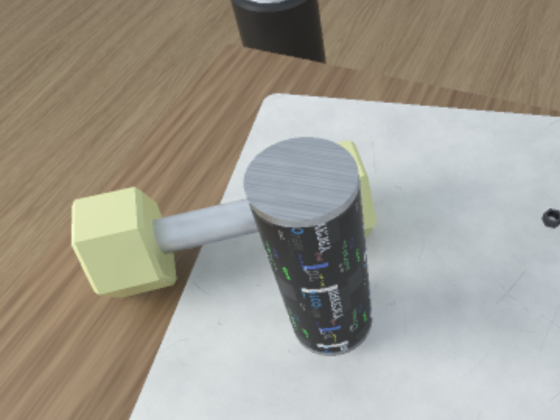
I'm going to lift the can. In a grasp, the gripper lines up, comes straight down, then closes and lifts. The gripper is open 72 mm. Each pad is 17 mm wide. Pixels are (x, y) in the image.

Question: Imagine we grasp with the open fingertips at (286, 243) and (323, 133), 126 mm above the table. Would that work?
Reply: Yes
